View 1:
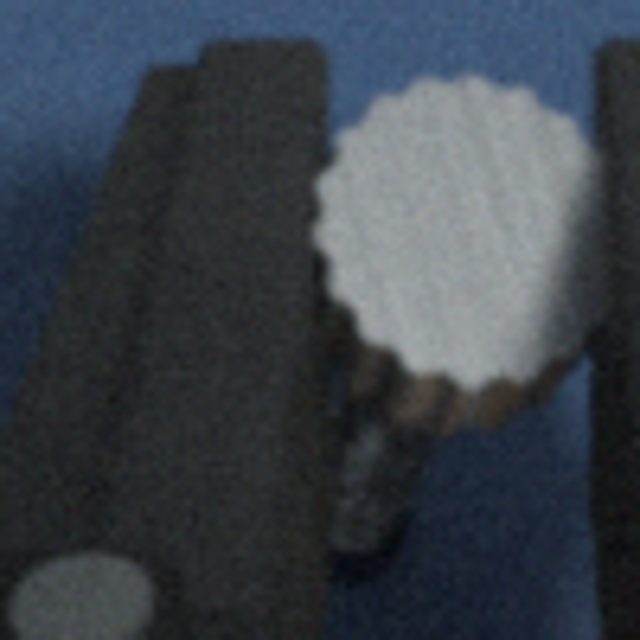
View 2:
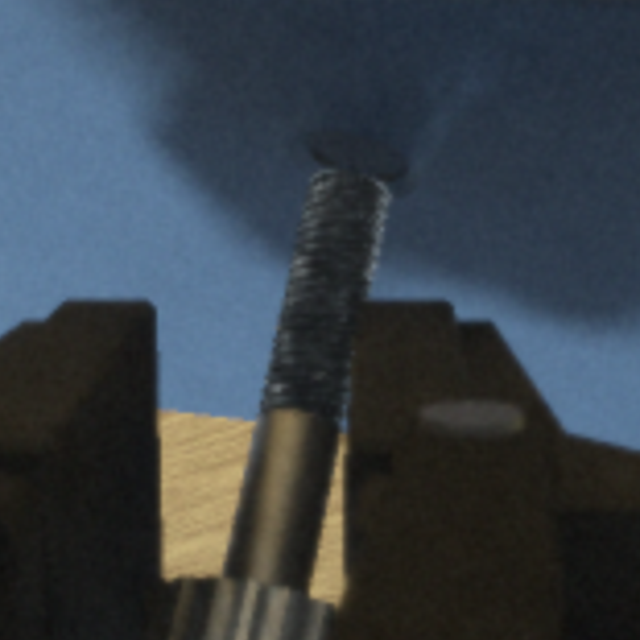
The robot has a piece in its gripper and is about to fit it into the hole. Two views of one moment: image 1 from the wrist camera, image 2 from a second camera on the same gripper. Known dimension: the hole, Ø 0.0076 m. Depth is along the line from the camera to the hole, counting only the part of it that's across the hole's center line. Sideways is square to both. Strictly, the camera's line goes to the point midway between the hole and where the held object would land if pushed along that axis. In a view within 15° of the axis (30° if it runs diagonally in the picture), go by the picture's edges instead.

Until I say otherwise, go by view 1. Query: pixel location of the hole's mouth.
(348, 511)
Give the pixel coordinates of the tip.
(353, 495)
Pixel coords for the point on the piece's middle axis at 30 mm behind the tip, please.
(445, 286)
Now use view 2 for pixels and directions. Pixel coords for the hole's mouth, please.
(354, 165)
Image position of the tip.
(350, 186)
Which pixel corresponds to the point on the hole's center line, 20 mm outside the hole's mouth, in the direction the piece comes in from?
(280, 426)
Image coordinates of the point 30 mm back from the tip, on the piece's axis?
(263, 593)
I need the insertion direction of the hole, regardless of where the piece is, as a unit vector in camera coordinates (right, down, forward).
[0.24, -0.90, 0.35]
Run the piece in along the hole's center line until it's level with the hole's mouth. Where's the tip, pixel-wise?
(355, 168)
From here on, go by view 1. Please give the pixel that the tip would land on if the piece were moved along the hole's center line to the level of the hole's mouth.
(347, 504)
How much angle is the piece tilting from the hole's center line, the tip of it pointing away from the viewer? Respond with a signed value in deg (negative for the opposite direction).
+4
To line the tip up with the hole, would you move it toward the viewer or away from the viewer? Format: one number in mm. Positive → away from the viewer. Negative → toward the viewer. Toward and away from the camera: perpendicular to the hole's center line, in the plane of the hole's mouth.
-0.3
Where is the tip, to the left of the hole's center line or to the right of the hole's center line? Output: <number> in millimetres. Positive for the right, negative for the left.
-0.2
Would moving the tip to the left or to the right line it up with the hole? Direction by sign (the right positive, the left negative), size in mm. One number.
+0.2
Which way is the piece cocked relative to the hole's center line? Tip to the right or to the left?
Right
